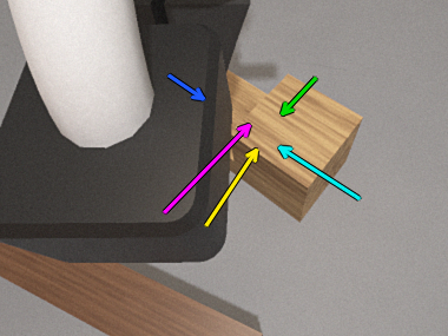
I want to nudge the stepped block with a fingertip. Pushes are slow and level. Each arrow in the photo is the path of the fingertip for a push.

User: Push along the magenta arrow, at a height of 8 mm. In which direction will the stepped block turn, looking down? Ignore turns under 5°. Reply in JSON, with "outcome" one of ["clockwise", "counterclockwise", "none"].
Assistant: {"outcome": "clockwise"}
